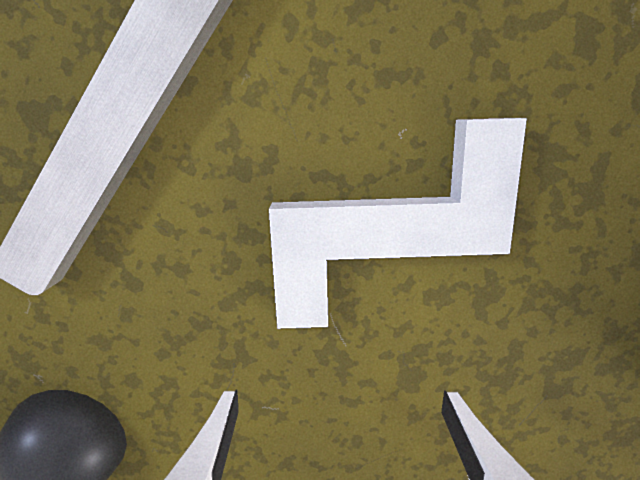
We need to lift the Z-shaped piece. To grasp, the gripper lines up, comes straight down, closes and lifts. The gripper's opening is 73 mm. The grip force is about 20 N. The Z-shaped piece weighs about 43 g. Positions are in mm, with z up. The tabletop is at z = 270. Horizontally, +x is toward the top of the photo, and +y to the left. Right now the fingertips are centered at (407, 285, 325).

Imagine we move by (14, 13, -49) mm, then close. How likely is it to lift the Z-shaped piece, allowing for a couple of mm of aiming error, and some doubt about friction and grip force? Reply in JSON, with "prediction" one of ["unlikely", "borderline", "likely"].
{"prediction": "likely"}

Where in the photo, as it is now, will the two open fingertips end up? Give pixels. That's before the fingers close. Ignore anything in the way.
(228, 302) and (385, 303)

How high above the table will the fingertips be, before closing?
6 mm
